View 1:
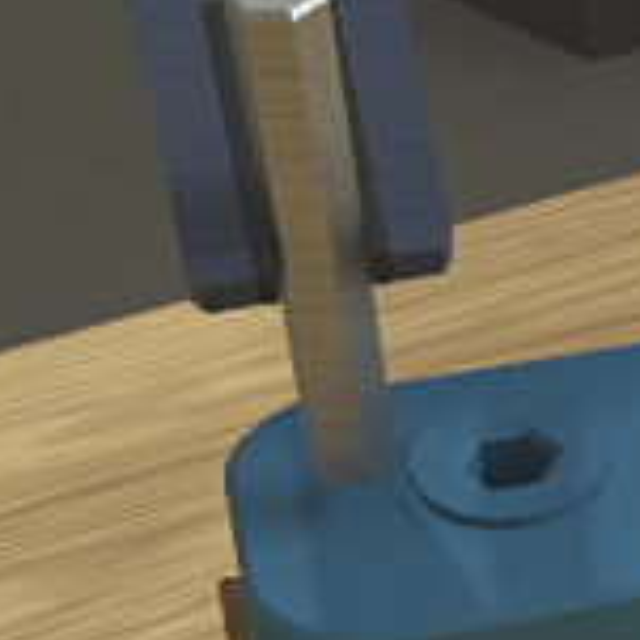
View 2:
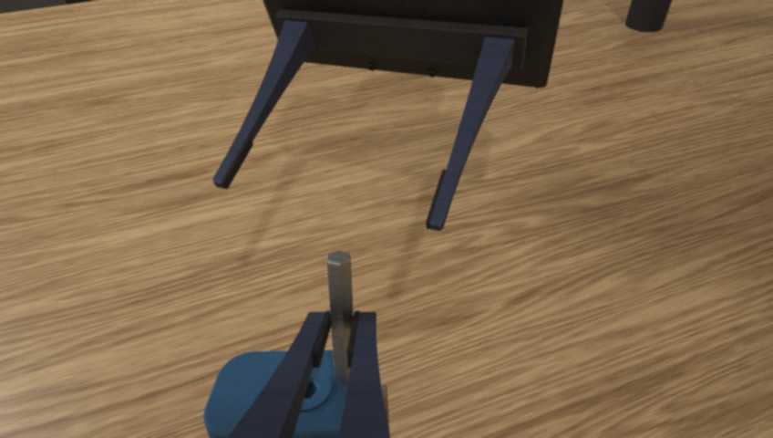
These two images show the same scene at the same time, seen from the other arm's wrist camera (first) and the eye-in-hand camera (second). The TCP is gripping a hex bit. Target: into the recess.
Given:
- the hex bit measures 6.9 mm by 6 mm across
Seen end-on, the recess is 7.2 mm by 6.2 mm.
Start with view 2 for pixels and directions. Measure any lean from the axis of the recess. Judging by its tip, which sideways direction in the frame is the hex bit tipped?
Left
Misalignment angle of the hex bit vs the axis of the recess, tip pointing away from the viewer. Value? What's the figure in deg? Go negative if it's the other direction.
-2
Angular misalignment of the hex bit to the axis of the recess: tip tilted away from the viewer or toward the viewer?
toward
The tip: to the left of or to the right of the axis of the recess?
right
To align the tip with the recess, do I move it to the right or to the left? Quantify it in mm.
12 mm left
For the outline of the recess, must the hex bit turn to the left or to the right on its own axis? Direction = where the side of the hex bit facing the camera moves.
right
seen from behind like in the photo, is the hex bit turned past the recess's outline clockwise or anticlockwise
clockwise
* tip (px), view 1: (354, 465)
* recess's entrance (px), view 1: (508, 456)
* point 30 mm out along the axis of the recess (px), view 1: (481, 135)
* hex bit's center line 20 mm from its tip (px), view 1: (320, 260)
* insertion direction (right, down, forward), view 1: [-0.05, 0.80, 0.60]
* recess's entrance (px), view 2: (305, 388)
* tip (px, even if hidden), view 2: (345, 379)
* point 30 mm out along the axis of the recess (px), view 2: (292, 310)
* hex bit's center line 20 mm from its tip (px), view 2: (342, 326)
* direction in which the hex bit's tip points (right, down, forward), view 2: [0.00, 0.88, 0.47]
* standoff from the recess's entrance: 2 mm
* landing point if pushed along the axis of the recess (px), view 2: (345, 384)
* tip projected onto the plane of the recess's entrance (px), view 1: (358, 489)
